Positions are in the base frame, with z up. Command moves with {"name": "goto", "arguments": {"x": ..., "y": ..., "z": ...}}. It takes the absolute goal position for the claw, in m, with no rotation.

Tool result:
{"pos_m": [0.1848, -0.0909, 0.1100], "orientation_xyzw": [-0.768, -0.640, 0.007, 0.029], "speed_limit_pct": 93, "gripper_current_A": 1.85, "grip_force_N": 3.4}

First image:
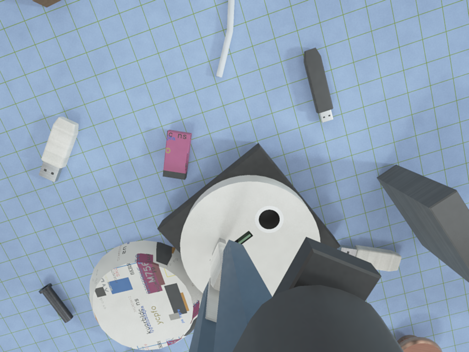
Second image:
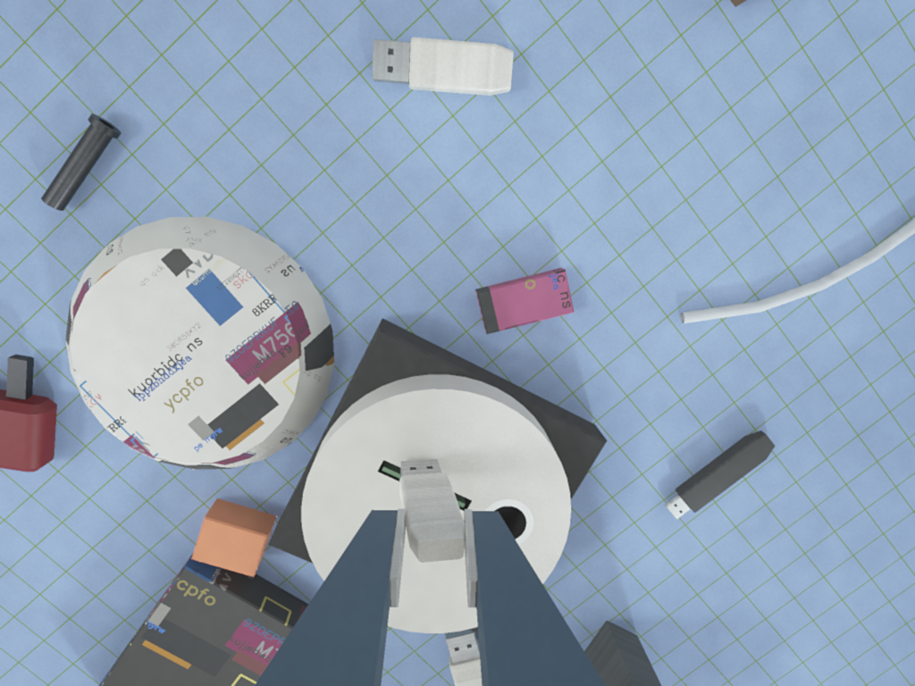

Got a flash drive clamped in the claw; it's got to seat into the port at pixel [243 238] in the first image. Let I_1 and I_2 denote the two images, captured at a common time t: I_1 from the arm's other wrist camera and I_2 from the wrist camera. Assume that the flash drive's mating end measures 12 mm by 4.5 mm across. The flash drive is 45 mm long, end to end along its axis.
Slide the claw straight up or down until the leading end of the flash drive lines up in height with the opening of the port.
{"name": "goto", "arguments": {"x": 0.1848, "y": -0.0909, "z": 0.1090}}
